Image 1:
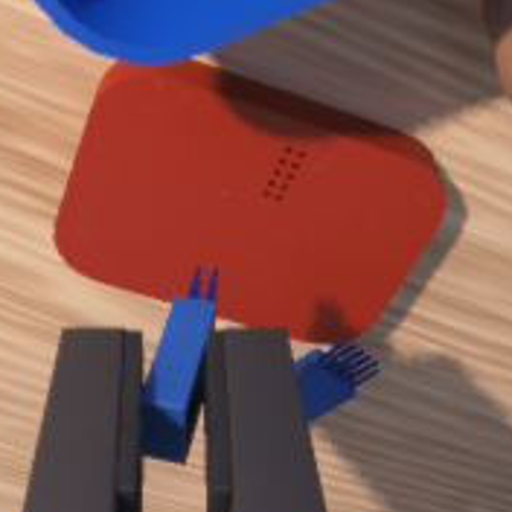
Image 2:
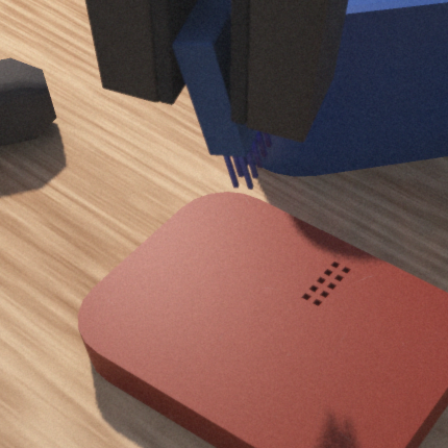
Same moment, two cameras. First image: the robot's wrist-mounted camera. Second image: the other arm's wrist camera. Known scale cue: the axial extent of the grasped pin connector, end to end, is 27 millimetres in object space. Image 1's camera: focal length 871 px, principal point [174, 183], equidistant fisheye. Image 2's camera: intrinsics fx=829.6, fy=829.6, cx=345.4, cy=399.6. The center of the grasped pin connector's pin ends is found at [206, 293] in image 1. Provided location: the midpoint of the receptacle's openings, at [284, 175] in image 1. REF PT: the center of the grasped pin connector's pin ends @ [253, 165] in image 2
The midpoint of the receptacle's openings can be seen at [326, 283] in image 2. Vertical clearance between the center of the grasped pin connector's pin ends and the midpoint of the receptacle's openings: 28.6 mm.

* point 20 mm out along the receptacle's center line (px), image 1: [286, 247]
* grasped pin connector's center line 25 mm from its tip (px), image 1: [167, 420]
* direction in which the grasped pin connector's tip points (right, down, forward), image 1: [0.24, -0.61, 0.76]
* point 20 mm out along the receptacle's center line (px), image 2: [328, 206]
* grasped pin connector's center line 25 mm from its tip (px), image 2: [213, 29]
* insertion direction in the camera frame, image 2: [-0.03, 0.55, 0.83]
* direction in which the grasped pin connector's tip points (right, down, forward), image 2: [0.13, 0.54, 0.83]
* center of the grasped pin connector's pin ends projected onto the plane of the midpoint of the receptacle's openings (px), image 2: [261, 281]
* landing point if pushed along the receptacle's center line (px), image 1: [215, 186]
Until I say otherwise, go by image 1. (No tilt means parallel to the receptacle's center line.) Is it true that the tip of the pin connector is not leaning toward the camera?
No
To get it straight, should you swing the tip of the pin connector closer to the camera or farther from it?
farther
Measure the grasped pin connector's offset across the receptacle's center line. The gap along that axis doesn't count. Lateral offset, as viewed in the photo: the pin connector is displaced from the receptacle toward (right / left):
Left
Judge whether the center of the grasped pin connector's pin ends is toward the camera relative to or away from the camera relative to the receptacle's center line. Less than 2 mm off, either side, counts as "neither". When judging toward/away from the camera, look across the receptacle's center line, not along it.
away
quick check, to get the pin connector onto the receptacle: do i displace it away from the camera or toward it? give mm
toward the camera, 3 mm
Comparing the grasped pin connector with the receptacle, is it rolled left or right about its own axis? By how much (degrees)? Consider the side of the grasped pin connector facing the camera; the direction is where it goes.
left, 18 deg
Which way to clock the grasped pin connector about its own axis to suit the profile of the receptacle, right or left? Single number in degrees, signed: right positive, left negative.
+18
